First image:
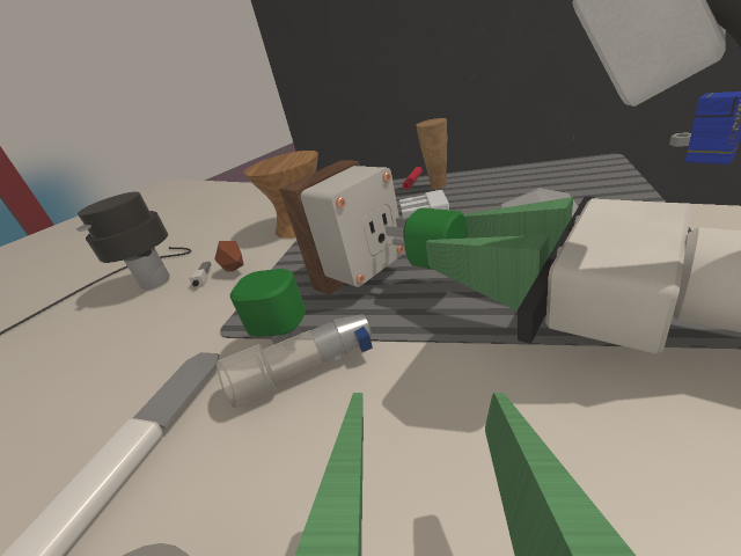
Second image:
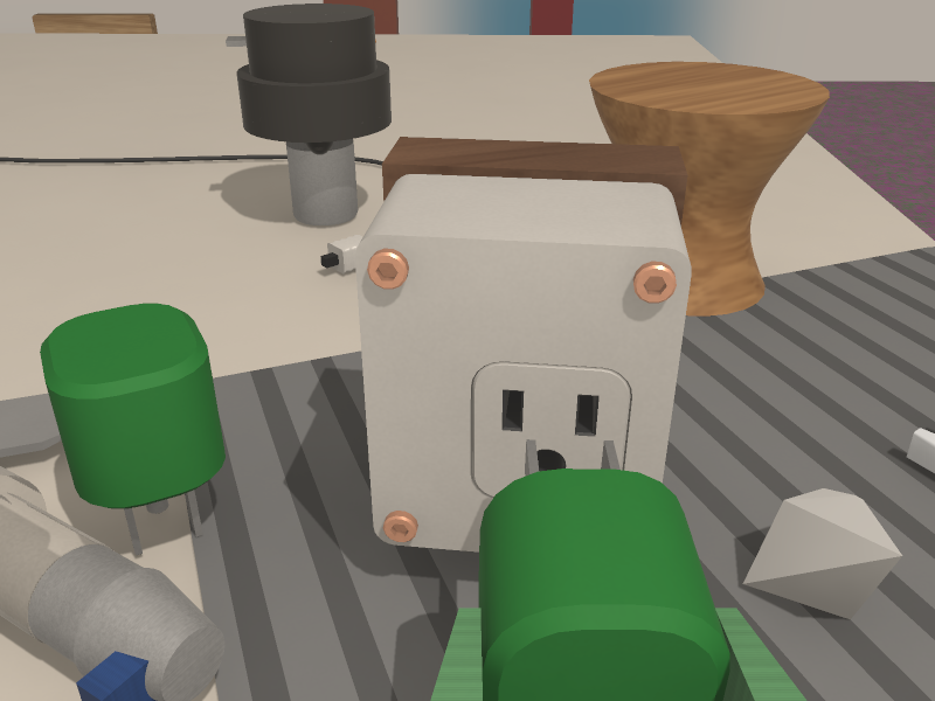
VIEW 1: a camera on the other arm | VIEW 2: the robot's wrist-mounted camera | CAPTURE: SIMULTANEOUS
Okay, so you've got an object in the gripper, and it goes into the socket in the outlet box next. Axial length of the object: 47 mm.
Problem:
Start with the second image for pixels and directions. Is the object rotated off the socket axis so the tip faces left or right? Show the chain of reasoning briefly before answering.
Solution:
Tip at (566, 478)
30 mm back along its center line: (587, 614)
If it were straight, that would be at (561, 611)
The difference has a component of 26.0 px right
At about 7.28 px/mm, that's 26.0 / 7.28 = 3.6 mm
Its rear end leans asin(3.6 / 30) = 7° that way, so its tip points left
Answer: Left

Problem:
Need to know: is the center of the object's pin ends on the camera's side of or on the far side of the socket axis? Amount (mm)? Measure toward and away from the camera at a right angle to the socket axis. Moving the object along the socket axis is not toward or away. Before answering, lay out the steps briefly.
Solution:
The second image: tip at (566, 478), socket at (548, 437)
The first image: tip at (392, 233), socket at (380, 230)
Let g be the gap along the axis, d the offset away from the second image's camera, and s the offset to the right in the second image
s ≈ 3.4 mm
In the second image it looks 6.6 mm out along the axis: 0.57 g + 0.82 d - 0.02 s = 6.6
In the first image it looks 0.5 mm across the axis (down is positive): 0.83 d - 0.56 s = 0.5
Solving: g = 7.5 mm, d = 2.9 mm
Answer: Far side, 2.9 mm

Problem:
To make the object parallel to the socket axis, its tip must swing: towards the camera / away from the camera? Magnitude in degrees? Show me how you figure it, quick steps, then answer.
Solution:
If it were straight, the object would be seen about 38° from end-on
It's seen about 39° from end-on
Its rear end leans 39 - 38 = 1° away from the camera, so its tip points towards the camera
Answer: Away, 1°

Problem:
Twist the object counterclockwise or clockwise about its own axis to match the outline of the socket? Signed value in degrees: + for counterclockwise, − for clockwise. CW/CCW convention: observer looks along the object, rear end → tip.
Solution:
+1
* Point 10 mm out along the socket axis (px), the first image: (391, 232)
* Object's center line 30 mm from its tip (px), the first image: (432, 239)
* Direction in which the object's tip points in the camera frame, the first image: [-0.79, -0.18, 0.58]
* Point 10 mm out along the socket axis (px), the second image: (545, 472)
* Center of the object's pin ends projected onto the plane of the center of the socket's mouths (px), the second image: (567, 452)
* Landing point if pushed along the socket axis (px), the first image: (384, 231)
